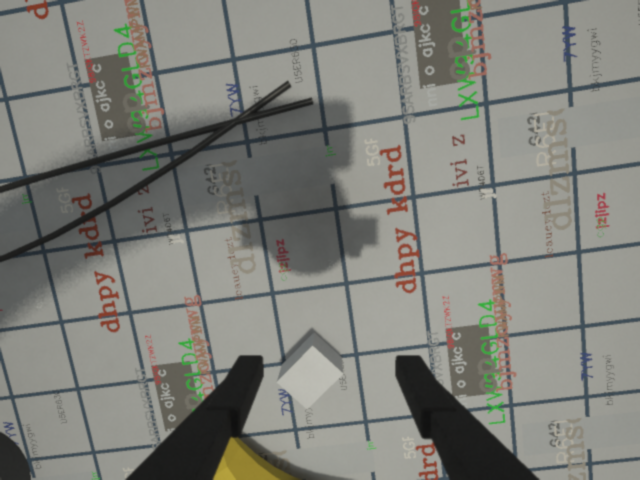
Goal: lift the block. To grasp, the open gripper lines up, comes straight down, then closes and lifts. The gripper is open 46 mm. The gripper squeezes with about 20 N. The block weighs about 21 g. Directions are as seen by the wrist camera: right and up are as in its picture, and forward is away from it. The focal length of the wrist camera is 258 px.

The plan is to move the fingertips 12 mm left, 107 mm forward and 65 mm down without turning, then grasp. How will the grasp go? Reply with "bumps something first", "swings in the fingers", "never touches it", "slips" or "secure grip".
slips
